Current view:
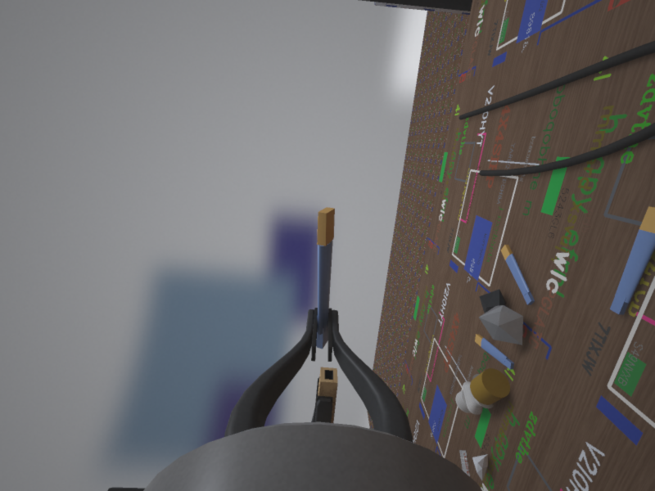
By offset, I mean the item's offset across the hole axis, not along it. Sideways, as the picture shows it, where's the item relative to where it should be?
Too far left
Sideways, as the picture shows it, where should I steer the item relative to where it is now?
Further right
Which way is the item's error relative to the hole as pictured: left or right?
Left
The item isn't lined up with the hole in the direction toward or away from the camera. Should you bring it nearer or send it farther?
Nearer
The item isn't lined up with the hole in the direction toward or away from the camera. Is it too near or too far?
Too far
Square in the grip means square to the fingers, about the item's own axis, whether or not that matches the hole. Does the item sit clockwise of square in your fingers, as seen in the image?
Yes
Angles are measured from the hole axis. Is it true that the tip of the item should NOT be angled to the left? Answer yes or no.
no
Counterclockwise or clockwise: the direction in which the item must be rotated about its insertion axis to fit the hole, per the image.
counterclockwise
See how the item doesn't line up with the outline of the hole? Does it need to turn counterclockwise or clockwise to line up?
counterclockwise
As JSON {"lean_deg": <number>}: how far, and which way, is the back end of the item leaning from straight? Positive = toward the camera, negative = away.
{"lean_deg": 10}
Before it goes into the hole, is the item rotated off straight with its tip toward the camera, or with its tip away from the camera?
It's rotated with its tip away from the camera.
